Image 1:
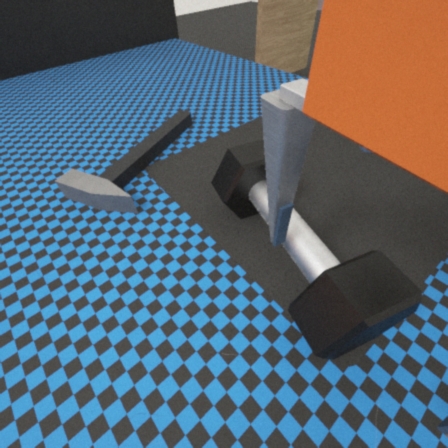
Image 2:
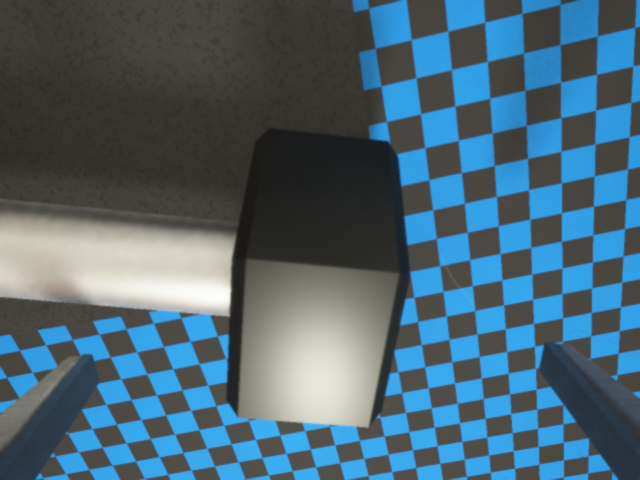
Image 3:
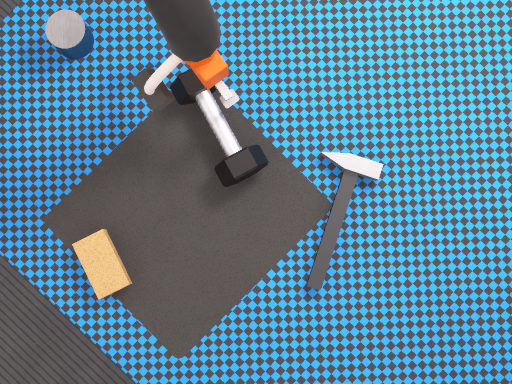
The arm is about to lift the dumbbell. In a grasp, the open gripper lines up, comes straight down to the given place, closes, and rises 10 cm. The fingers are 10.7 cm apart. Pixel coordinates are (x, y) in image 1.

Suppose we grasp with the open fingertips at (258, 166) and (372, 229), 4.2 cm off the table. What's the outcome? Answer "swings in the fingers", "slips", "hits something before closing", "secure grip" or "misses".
hits something before closing
